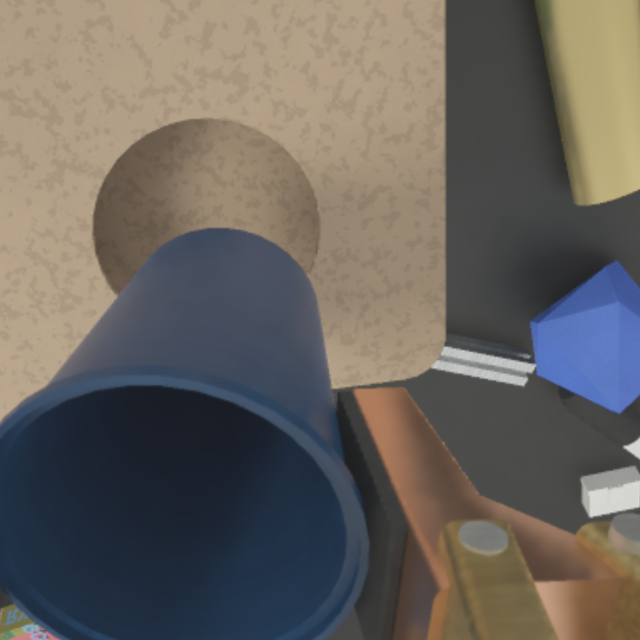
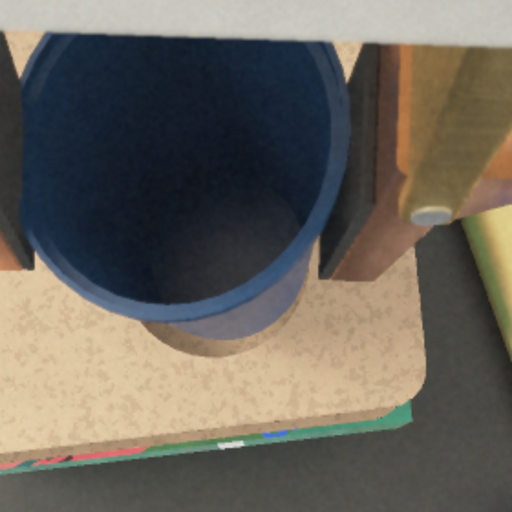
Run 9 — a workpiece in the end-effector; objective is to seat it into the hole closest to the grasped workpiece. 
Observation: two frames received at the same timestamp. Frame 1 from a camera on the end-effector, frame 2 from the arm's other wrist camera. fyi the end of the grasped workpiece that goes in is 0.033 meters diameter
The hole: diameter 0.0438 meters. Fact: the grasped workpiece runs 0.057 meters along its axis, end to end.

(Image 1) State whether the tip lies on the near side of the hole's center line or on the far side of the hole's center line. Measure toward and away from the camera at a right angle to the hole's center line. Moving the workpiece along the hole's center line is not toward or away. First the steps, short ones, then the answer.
Image 1: tip at (223, 318), hole at (206, 236)
Image 2: tip at (226, 257), hole at (214, 261)
Let g be the gap along the axis, d the offset away from image 1's camera, and s the offset to the right in image 1
s ≈ 2.7 mm
In image 1 it looks 13.8 mm out along the axis: 0.34 g + 0.94 d - 0.02 s = 13.8
In image 2 it looks 0.7 mm out along the axis: 0.3 g - 0.95 d - 0.02 s = 0.7
Solving: g = 22.9 mm, d = 6.4 mm
Answer: far side
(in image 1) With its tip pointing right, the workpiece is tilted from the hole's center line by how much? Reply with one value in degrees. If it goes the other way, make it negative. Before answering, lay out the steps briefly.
Tip at (223, 318)
50 mm back along its center line: (174, 507)
If it were straight, that would be at (231, 495)
The difference has a component of 57.9 px left
At about 8.1 px/mm, that's 57.9 / 8.1 = 7.1 mm
Its back end leans asin(7.1 / 50) = 8° that way, so its tip points right
Answer: 8
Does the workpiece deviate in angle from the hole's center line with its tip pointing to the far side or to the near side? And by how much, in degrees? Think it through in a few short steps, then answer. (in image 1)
Tip at (223, 318)
50 mm back along its center line: (174, 507)
If it were straight, that would be at (231, 495)
The difference has a component of 13.2 px to the far side
At about 6.43 px/mm, that's 13.2 / 6.43 = 2.1 mm
Its back end leans asin(2.1 / 50) = 2° that way, so its tip points to the near side
Answer: near side, 2 deg
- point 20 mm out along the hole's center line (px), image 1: (206, 277)
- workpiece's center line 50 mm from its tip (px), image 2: (180, 161)
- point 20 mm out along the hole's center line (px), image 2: (213, 231)
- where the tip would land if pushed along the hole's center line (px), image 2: (225, 289)
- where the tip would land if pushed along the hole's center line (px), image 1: (221, 267)
